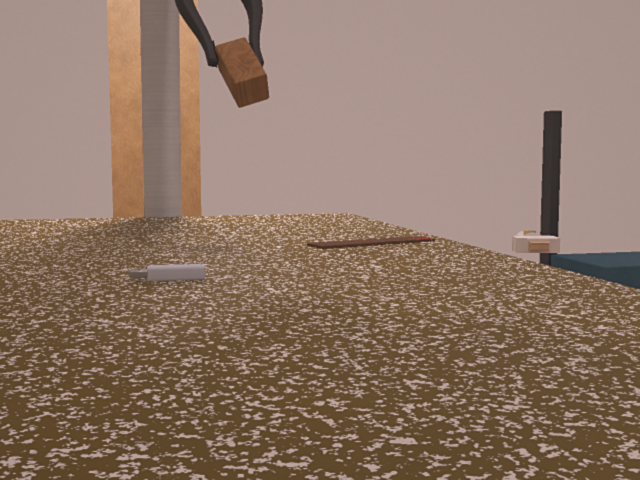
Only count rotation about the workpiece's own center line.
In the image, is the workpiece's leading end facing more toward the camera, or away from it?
Toward

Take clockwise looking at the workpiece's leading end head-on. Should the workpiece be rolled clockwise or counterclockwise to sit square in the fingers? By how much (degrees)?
Clockwise, 19 deg

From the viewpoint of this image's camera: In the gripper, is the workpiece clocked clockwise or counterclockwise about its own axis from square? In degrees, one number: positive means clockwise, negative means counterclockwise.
-19

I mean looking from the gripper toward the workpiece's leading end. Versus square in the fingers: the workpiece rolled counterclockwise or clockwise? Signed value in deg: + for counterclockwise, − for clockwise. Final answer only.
-19
